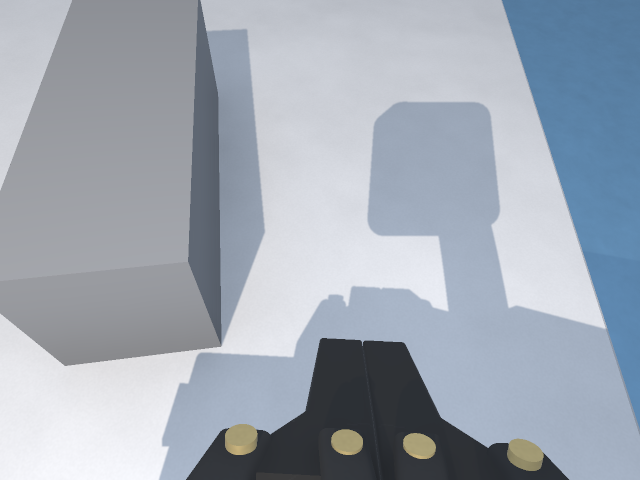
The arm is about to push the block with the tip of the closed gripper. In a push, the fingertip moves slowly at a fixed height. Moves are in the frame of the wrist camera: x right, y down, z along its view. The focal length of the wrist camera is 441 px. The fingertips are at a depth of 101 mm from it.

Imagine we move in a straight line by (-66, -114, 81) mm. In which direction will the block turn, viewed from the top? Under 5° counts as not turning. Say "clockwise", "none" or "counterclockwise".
counterclockwise

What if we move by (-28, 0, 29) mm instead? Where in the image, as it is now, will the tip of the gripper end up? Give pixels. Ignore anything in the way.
(253, 351)

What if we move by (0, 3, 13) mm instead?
(354, 378)
